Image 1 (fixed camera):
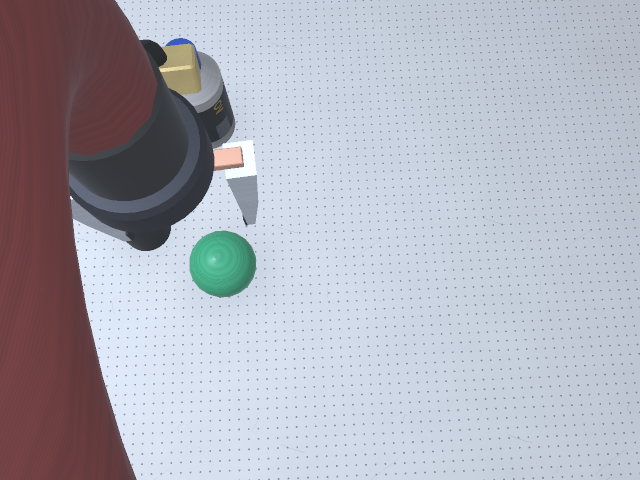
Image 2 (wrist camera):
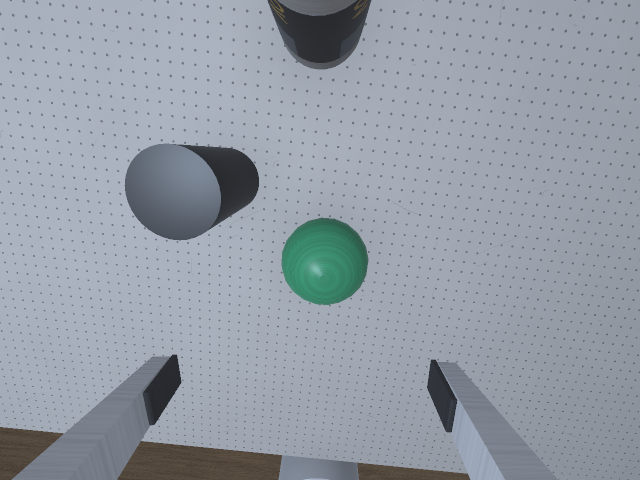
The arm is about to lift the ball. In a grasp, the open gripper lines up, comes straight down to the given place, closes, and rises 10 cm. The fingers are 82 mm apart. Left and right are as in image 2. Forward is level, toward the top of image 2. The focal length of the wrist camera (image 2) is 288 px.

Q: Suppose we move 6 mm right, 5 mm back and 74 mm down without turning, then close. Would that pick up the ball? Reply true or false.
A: false
